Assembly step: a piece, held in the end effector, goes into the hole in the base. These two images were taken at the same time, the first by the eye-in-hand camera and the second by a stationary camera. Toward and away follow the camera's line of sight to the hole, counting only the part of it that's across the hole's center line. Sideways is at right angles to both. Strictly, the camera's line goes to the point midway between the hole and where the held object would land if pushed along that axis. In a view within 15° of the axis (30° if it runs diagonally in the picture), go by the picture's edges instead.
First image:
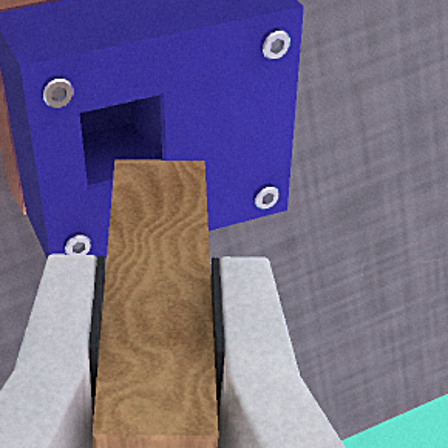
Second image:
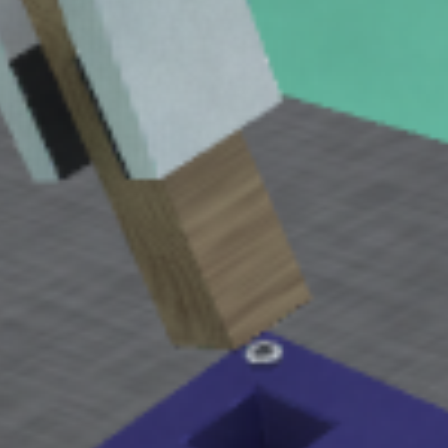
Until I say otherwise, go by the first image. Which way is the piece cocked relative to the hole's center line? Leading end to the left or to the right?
Right
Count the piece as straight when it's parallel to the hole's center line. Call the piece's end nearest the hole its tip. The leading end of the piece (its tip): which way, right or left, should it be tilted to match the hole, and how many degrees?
Left, 19°
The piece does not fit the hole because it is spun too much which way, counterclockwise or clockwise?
clockwise
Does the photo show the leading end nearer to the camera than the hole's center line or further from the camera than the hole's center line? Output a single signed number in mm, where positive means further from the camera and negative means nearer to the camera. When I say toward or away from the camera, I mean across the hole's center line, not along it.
0.0
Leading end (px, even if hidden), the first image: [159, 195]
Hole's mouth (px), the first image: [123, 142]
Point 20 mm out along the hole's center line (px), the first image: [162, 202]
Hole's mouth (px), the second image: [259, 431]
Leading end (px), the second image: [242, 324]
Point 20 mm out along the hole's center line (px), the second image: [240, 313]
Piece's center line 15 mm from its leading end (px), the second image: [201, 227]
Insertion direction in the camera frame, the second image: [0.16, 0.85, 0.51]
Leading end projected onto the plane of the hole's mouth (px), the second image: [259, 431]
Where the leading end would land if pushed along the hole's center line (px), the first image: [124, 142]
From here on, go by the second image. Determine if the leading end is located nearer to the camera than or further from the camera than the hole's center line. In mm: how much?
0.0 mm
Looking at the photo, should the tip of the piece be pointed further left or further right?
It should be pointed further left.
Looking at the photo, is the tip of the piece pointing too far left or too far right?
It's pointing too far right.
